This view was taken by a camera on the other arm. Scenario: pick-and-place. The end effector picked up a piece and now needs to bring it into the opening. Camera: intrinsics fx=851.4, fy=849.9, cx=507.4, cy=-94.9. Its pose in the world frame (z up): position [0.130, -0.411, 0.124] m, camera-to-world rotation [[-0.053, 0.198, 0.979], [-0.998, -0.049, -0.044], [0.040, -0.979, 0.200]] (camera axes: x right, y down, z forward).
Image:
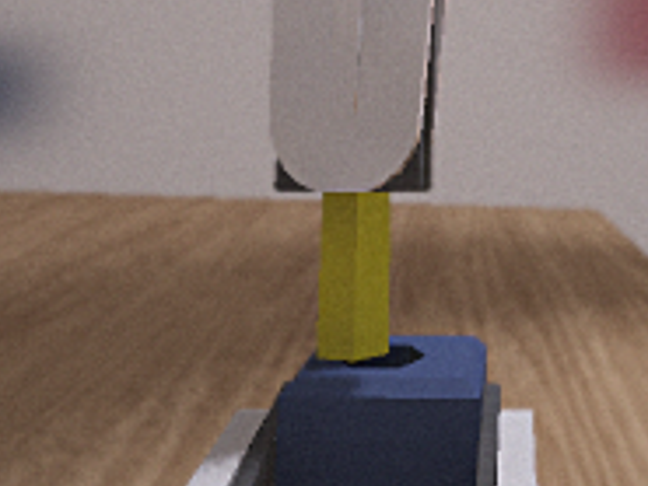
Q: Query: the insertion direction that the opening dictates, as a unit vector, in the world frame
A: [0.00, -0.04, -1.00]
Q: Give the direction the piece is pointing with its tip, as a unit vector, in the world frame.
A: [-0.04, -0.05, -1.00]
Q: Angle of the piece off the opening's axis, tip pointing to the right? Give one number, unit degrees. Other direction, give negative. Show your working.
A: Tip at [352, 350]
10 mm back along its center line: [354, 270]
If it were straight, that would be at [354, 270]
The difference has a component of 0.9 px to the left
At about 7.46 px/mm, that's 0.9 / 7.46 = 0.1 mm
Its rear end leans asin(0.1 / 10) = 1° that way, so its tip points to the right
=> +1
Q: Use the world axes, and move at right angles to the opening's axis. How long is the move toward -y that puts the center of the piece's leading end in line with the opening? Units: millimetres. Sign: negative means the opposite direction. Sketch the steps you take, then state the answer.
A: Move to the right ≈ 3.8 mm, along [0.10, -0.99, 0.04]
Move away from the viewer ≈ -0.9 mm, along [1.00, 0.10, 0.00]
y: 3.8 × -0.99 + -0.9 × 0.1 = -3.9 mm
=> +3.9
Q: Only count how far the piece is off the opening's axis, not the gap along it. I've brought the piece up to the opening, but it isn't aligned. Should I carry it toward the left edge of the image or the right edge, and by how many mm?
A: The right edge, 3.8 mm
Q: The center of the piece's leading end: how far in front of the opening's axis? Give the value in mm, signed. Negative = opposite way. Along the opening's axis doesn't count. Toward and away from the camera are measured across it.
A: -0.9
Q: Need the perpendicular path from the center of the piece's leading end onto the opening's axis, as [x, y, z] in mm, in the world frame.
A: [-0.5, -3.9, 0.1]
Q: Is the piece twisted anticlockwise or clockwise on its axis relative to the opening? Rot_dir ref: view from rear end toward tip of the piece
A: Clockwise
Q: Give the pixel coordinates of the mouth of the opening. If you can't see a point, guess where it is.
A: [380, 355]
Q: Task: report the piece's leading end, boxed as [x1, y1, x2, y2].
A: [316, 340, 387, 361]
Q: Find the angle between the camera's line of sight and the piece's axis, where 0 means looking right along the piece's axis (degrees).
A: 76 deg
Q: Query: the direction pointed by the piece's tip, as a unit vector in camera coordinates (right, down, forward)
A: [0.01, 0.97, -0.23]
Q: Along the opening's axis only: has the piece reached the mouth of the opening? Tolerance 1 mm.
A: Yes
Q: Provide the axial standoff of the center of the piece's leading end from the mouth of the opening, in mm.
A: 0.6 mm
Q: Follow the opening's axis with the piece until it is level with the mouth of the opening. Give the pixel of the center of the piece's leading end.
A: [351, 355]
